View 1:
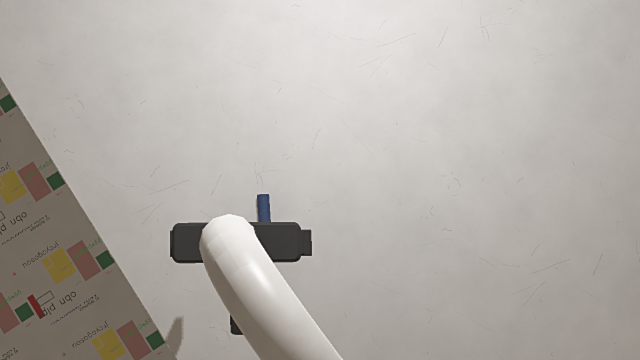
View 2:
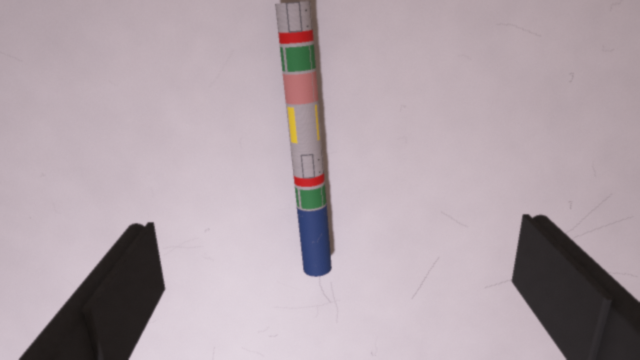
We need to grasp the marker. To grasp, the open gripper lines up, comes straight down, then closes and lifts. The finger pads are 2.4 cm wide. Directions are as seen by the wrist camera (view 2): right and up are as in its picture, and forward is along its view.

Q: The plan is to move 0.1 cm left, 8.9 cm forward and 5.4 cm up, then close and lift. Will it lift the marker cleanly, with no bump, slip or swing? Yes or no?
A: Yes
